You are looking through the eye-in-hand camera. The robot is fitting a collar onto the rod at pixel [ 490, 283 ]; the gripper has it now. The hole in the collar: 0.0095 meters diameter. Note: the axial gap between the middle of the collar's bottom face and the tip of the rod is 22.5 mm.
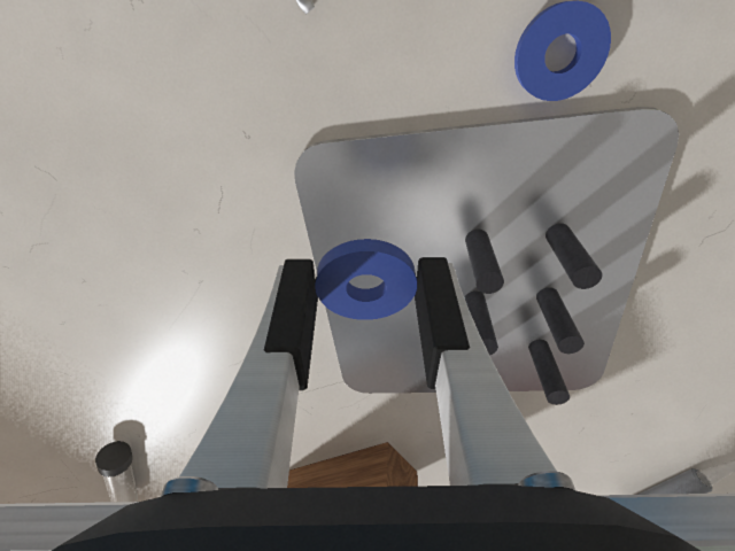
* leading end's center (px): x=365, y=275
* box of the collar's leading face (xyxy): [316, 238, 414, 306]
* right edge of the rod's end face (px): x=504, y=281
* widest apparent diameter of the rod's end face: 28 px
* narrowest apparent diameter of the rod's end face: 21 px
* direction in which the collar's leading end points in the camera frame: [-0.02, -0.72, 0.70]
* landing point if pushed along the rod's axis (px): x=372, y=231

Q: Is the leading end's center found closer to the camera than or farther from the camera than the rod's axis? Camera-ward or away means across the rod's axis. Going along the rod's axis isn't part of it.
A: closer

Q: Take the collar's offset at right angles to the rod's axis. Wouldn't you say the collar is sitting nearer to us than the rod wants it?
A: Yes

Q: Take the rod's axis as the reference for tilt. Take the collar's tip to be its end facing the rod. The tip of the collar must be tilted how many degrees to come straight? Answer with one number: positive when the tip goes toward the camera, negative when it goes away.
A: -11.7°

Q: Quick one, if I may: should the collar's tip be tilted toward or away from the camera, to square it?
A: Away

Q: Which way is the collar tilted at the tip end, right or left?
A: Left

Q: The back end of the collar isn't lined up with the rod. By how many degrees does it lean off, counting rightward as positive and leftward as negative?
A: +3.6°
